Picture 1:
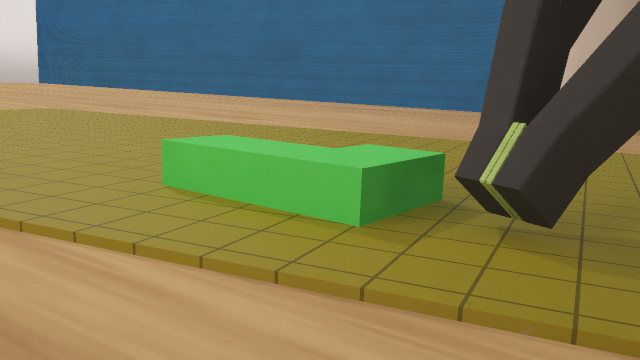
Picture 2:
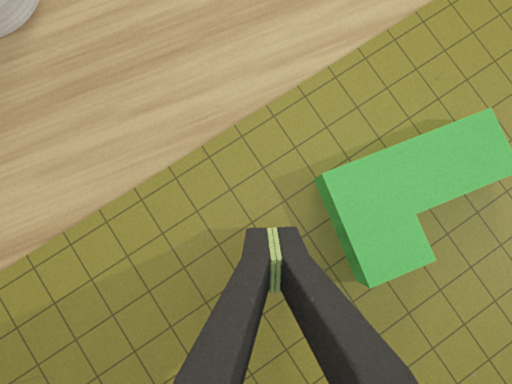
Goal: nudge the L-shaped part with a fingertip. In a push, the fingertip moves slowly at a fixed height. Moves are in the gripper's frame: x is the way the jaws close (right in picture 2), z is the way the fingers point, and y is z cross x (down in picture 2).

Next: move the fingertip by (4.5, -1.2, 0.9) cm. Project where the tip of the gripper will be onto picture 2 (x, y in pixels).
(378, 203)

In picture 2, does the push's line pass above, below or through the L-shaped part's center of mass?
Through it

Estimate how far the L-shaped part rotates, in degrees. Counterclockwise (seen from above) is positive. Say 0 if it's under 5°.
0

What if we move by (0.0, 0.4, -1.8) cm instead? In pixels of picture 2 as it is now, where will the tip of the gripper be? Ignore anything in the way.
(275, 286)

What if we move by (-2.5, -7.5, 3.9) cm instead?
(200, 25)
